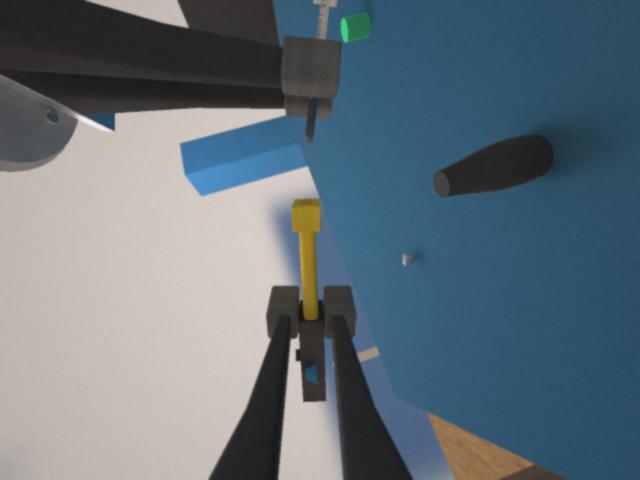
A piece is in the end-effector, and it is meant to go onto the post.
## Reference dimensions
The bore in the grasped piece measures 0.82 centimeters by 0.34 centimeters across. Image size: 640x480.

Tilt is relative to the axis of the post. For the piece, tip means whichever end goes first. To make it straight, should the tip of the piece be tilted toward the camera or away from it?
The tip should be tilted 15° away from the camera.
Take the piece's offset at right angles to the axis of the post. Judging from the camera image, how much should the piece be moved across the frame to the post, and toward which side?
1.7 mm toward the left
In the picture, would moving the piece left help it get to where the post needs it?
Yes
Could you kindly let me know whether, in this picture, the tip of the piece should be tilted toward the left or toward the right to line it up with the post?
The tip should be tilted toward the right.
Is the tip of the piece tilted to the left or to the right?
The tip is tilted to the left.
